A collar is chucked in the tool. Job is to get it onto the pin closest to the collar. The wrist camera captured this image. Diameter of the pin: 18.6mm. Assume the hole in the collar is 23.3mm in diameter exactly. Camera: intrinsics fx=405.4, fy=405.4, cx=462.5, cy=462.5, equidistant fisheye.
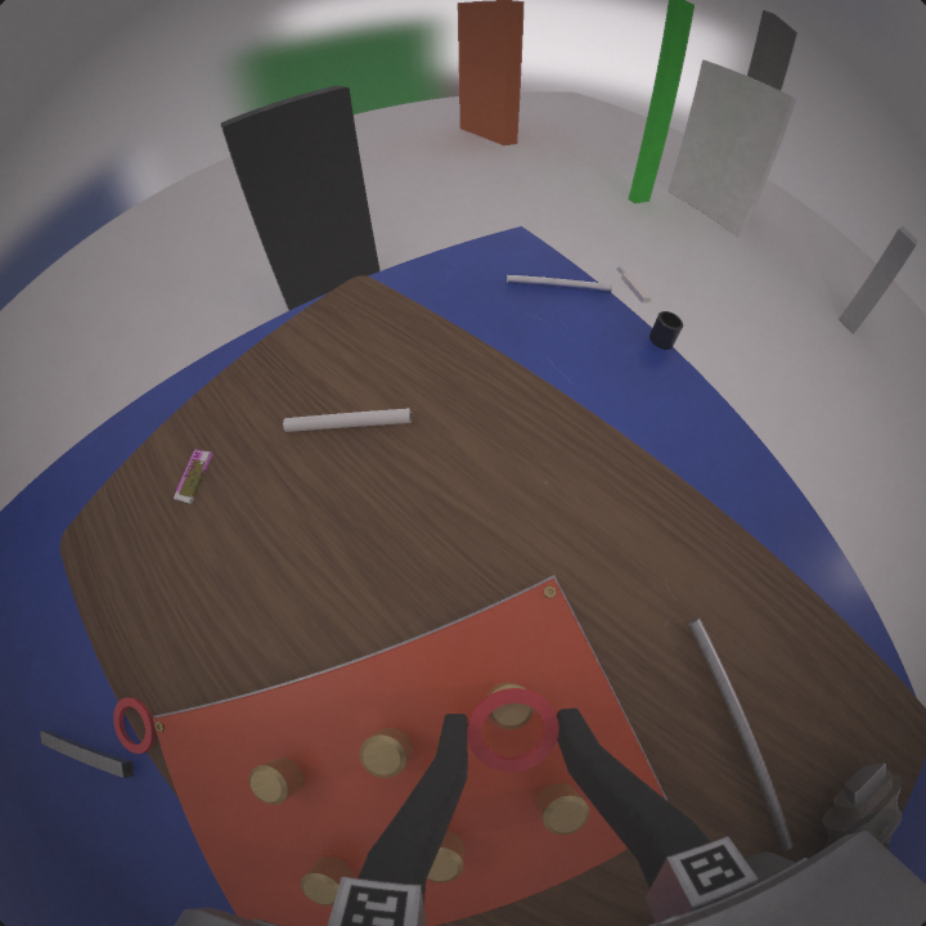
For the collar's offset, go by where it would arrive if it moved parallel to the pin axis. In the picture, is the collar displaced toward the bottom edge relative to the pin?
Yes
